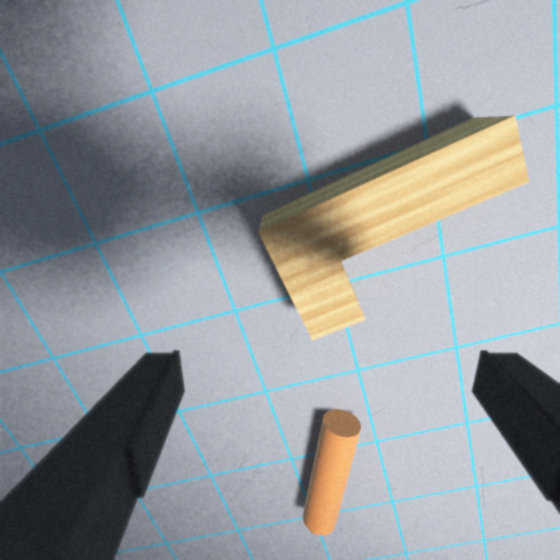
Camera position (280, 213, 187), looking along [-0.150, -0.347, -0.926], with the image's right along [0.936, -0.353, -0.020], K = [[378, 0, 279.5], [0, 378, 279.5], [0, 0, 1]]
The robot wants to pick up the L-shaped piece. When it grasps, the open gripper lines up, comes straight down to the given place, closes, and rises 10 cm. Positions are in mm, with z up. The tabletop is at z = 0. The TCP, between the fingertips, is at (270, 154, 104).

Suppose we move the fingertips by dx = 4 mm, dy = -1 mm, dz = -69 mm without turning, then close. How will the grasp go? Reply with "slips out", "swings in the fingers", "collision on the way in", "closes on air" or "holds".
closes on air

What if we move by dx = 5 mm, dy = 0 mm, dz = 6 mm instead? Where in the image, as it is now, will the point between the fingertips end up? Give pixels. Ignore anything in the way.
(350, 379)

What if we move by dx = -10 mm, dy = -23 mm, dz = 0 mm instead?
(317, 442)
